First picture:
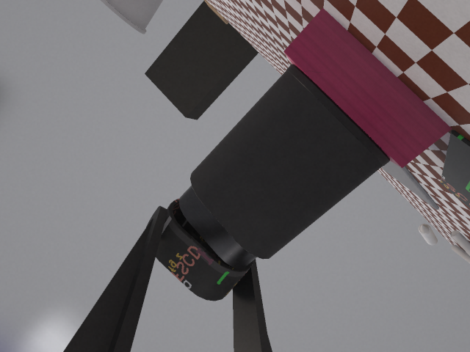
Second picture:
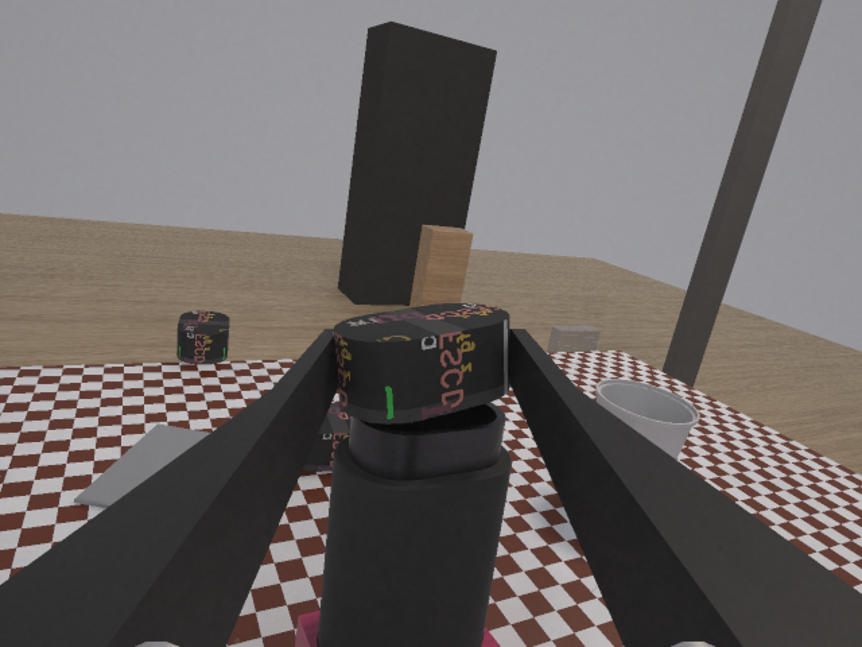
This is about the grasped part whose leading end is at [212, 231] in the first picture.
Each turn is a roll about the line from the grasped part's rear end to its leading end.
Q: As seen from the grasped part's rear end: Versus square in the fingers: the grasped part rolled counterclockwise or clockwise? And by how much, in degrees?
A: 29° counterclockwise
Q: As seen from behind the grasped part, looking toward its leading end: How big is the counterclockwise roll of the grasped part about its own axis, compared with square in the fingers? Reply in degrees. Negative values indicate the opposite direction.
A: 29
